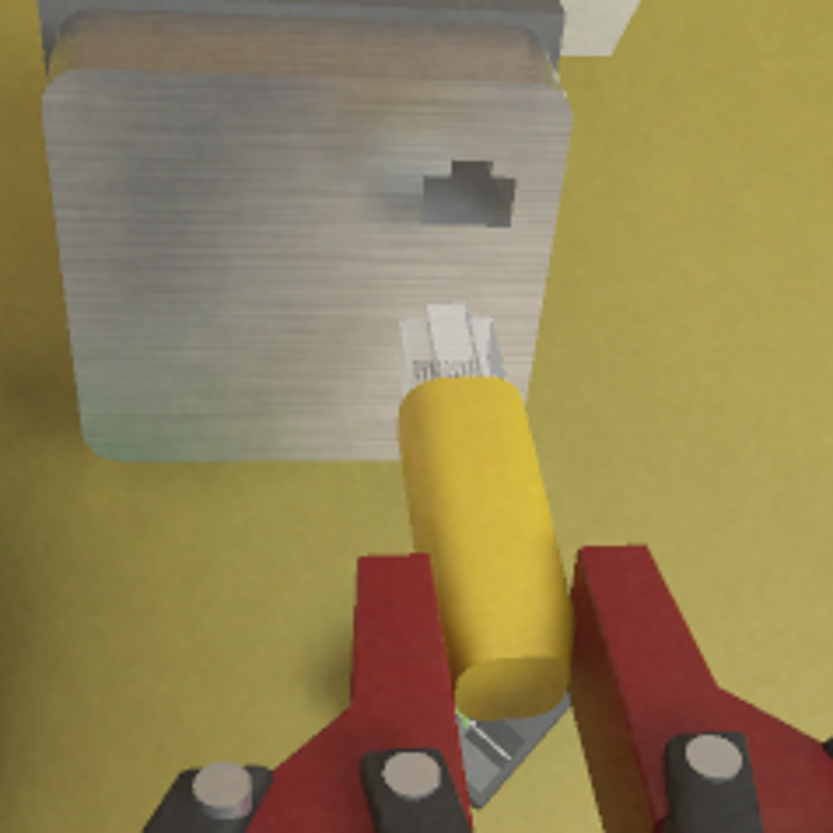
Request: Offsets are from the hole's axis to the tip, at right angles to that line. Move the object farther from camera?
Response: No
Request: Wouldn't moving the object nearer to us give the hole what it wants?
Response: Yes
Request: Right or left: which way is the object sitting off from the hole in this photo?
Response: left
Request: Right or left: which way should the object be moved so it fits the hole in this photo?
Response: right
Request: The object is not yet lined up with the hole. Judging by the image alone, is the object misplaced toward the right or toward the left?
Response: Toward the left
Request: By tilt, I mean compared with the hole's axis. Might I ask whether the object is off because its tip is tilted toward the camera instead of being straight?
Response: Yes
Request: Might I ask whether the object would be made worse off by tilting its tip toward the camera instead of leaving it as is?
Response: Yes
